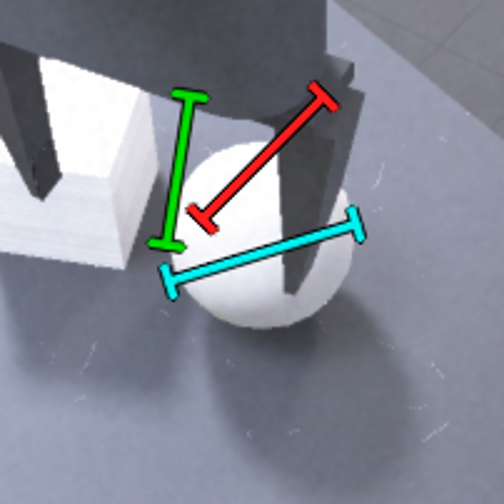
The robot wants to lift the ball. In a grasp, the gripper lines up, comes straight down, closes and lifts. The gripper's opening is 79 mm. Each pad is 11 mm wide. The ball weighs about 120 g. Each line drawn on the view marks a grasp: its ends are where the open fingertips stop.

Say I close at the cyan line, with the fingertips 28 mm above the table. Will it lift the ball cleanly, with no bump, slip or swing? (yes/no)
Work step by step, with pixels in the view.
Open fingertips: [168, 281] and [356, 224]
Way in: clear.
The fingers overlap it by 45 mm from their tips.
Width at the pads: 72 mm
Once gripped, the pads press on it head-on.
Weight: about 120 g
Center of mass: [262, 235], 2 mm horizontally from the middle of where it's gripped
The pads can hold that.
Answer: yes
